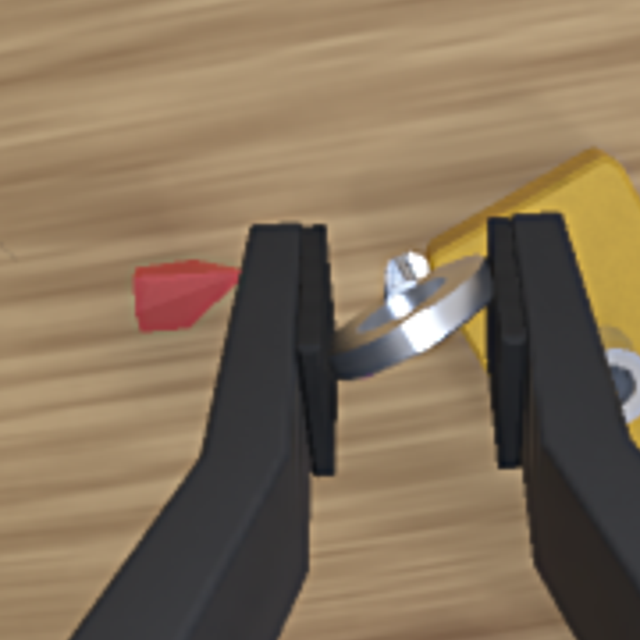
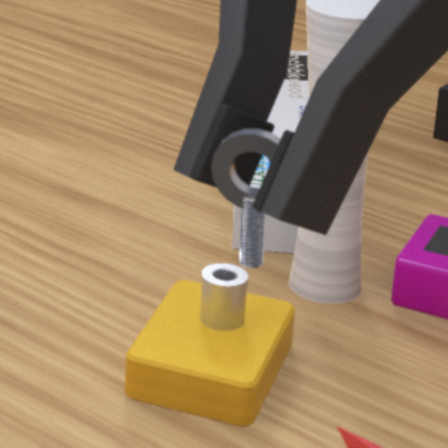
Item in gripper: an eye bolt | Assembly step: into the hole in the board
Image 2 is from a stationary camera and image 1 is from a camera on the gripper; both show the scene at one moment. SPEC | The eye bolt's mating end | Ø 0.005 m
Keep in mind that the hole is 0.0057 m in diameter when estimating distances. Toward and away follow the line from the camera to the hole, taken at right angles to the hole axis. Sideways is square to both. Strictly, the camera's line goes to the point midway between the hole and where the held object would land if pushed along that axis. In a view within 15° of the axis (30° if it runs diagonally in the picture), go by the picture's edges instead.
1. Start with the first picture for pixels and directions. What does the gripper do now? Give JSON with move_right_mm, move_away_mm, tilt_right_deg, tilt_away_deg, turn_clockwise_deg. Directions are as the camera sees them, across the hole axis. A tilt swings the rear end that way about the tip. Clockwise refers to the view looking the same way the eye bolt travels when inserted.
{"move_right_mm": 18.6, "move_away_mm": 28.7, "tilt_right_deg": -1, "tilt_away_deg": 2, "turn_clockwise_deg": 0}
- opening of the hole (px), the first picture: (613, 387)
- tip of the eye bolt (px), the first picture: (407, 275)
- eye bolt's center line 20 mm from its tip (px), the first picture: (409, 313)
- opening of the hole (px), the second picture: (225, 274)
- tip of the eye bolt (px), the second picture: (251, 263)
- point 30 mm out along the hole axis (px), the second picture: (232, 160)
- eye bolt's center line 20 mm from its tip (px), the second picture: (254, 178)
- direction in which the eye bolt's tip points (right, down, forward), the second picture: [0.05, 0.92, 0.40]
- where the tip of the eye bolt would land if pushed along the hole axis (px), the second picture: (244, 351)
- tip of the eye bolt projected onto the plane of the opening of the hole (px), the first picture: (405, 237)
